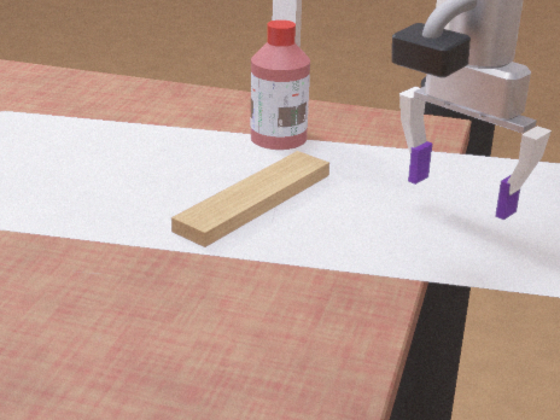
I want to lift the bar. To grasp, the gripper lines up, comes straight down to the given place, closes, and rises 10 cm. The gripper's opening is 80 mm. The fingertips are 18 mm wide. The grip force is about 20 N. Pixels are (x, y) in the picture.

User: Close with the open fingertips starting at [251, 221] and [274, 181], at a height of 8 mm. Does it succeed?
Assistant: No
